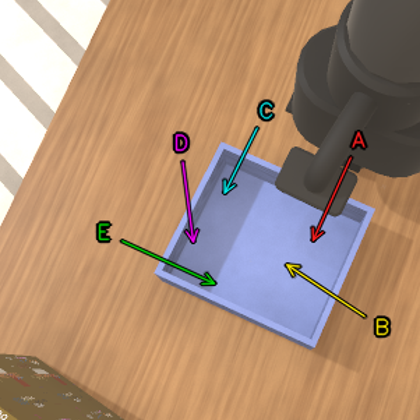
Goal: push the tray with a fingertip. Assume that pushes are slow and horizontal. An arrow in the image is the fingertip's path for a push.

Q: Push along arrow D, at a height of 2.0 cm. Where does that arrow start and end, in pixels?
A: From (182, 161) to (193, 241)

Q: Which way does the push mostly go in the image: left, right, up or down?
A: down

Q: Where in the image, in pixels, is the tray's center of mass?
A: (265, 247)

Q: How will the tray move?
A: It slides, and turns counterclockwise by about 15° (seen from above).
